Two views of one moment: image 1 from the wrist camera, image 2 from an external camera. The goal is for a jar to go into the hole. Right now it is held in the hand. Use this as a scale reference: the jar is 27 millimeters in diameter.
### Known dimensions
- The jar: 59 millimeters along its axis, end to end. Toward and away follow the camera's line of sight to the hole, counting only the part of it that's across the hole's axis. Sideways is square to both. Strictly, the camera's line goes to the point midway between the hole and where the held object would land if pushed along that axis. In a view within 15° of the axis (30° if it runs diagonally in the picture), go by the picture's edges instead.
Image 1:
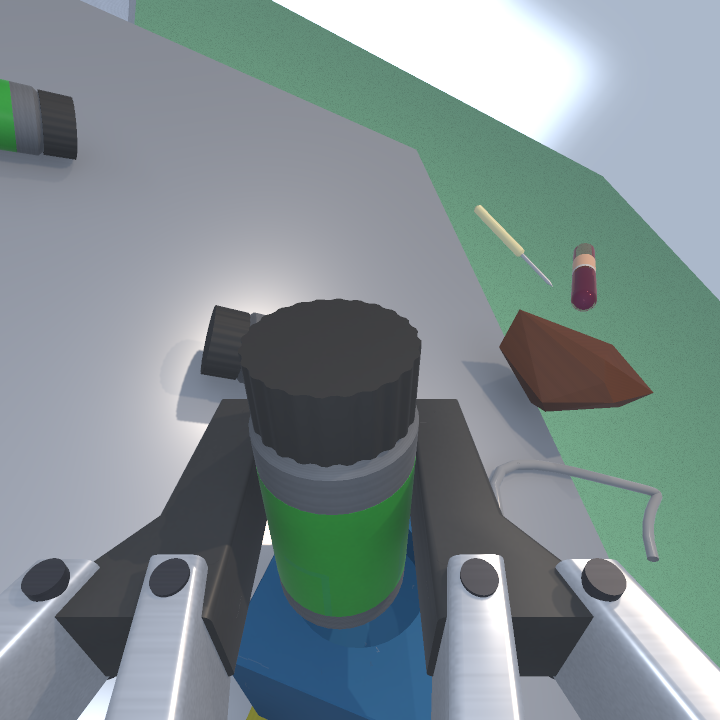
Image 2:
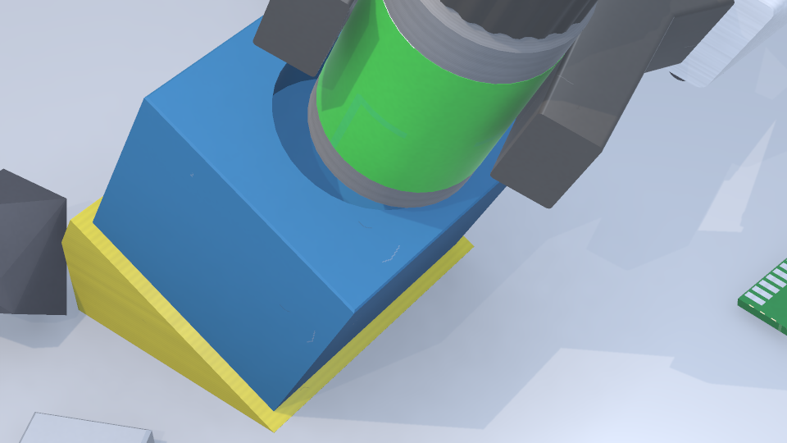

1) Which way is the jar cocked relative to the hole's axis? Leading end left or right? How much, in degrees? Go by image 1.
2° left
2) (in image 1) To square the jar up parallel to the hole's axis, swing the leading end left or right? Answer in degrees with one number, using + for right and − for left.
2
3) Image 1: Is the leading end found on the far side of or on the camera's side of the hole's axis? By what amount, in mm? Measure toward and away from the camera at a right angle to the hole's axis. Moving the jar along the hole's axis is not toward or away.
0.8 mm to the far side
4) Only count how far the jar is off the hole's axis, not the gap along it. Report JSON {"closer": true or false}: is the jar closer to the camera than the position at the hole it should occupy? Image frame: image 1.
{"closer": false}
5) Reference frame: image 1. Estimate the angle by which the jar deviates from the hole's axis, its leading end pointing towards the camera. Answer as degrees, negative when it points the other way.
3
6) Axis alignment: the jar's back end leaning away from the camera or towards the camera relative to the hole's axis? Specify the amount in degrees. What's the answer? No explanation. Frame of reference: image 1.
3° away
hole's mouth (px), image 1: [359, 570]
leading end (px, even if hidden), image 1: [342, 567]
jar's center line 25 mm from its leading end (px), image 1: [338, 494]
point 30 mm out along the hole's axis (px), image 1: [353, 488]
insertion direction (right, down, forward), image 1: [0.03, 0.79, 0.61]
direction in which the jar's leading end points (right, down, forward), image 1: [0.00, 0.82, 0.57]
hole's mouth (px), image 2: [368, 121]
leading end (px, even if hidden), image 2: [391, 132]
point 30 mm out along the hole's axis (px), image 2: [443, 8]
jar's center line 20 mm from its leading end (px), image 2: [434, 64]
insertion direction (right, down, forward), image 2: [-0.35, 0.45, 0.82]
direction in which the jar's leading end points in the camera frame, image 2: [-0.30, 0.43, 0.85]
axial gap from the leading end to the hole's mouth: 0.8 mm
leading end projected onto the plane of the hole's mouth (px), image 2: [389, 135]
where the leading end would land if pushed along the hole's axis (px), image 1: [342, 569]
